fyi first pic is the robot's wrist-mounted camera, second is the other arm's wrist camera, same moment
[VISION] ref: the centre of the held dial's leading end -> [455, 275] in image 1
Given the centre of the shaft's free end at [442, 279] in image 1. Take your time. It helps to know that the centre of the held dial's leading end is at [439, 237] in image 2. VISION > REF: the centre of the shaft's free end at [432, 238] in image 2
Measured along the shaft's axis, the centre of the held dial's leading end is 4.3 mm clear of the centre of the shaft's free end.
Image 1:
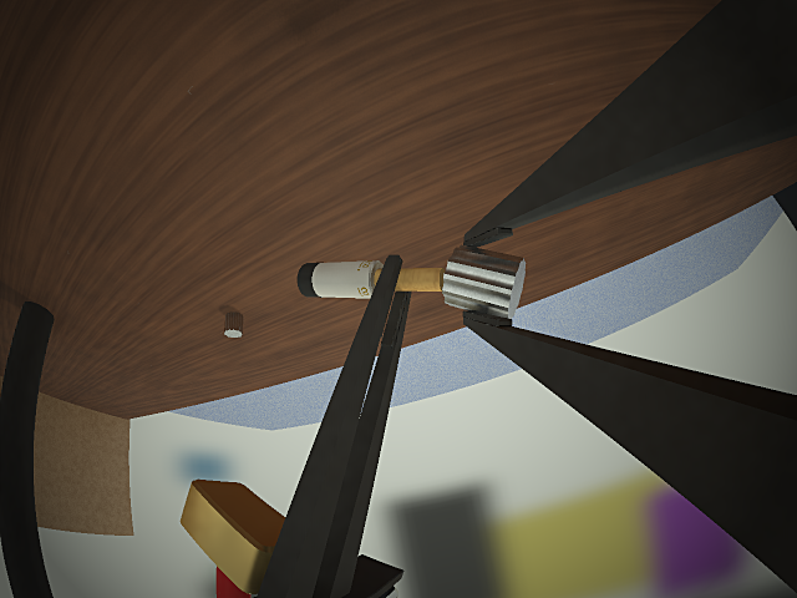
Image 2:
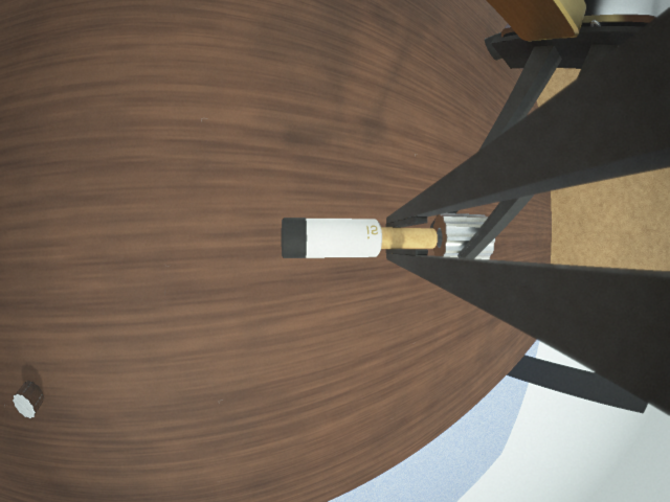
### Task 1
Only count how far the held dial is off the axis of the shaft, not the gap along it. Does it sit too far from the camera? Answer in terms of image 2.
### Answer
Yes.
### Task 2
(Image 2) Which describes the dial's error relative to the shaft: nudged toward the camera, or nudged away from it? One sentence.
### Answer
It's nudged away from the camera.
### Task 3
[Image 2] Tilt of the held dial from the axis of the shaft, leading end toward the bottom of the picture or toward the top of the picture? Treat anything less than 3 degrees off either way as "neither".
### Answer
neither
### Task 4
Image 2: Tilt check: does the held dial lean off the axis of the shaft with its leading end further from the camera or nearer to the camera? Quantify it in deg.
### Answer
Further, 14 degrees
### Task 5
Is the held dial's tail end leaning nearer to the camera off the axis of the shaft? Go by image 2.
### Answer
Yes
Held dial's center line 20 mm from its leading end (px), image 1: [515, 289]
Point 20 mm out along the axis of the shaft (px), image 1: [503, 280]
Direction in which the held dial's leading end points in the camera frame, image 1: [-0.82, -0.24, 0.52]
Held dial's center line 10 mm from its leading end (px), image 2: [461, 238]
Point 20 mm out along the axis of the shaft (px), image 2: [471, 238]
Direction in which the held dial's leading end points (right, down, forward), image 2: [-0.99, -0.01, 0.11]
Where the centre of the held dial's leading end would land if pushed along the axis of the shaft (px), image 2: [430, 237]
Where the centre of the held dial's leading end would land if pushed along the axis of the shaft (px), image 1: [443, 275]
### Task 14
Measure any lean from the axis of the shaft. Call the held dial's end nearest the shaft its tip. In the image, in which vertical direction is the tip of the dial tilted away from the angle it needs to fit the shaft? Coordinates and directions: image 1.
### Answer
Up
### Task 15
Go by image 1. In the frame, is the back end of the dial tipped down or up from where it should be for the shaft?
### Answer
down
